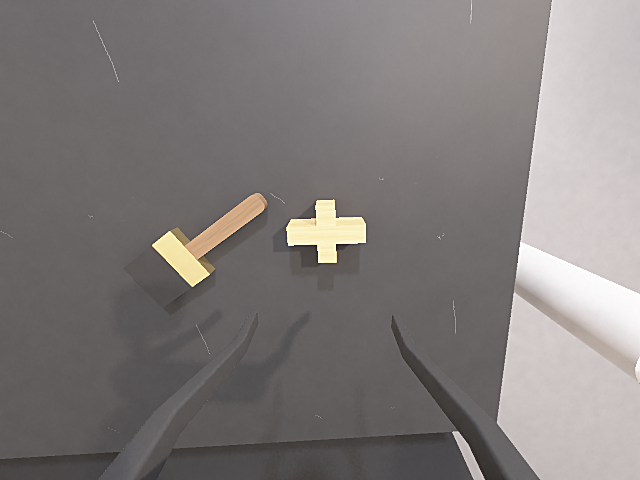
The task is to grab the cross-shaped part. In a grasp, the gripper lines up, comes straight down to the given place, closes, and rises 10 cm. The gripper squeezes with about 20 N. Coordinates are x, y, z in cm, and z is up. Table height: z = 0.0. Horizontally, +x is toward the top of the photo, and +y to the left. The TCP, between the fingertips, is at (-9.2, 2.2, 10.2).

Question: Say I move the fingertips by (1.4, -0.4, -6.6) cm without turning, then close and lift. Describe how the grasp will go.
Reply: The fingers miss it, and close on air.

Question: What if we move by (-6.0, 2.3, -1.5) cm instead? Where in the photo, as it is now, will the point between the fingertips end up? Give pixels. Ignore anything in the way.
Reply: (294, 370)

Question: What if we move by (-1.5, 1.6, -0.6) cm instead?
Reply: (301, 331)

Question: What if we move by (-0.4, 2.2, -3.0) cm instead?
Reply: (295, 299)

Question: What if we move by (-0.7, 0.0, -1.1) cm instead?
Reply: (324, 318)
